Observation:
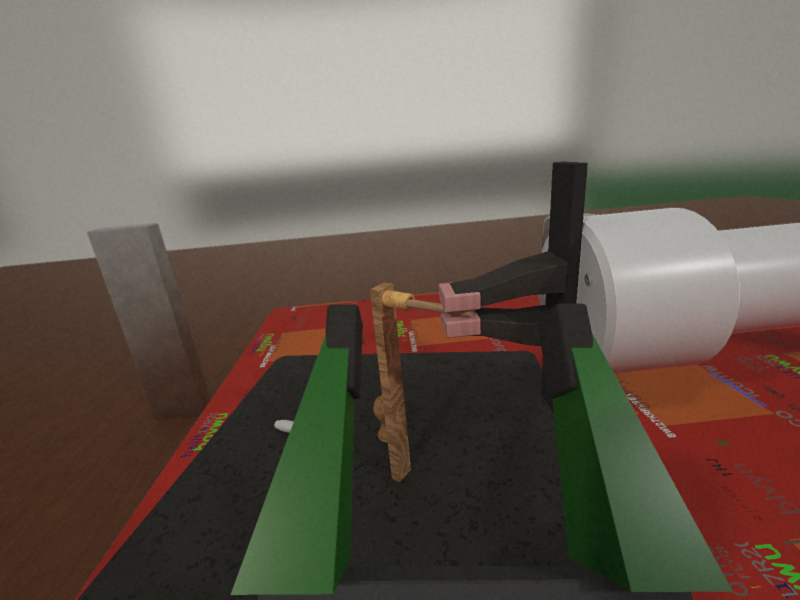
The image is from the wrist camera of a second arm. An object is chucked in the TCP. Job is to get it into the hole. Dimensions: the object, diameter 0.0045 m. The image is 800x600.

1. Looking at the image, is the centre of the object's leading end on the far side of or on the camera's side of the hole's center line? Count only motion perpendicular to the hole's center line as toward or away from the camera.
camera's side
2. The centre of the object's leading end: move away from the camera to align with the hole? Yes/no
yes
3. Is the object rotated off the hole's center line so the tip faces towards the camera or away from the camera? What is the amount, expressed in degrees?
away, 2.2 deg
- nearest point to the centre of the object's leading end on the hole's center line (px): (410, 302)
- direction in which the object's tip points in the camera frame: [-0.79, -0.12, 0.61]
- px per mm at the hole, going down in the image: 1.8
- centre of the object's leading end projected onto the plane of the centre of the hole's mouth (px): (406, 302)
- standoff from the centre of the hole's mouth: 0.2 mm
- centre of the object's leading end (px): (406, 302)
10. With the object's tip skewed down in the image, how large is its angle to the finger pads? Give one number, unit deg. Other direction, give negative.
2.4
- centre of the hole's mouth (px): (410, 302)
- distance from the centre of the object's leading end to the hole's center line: 4.2 mm
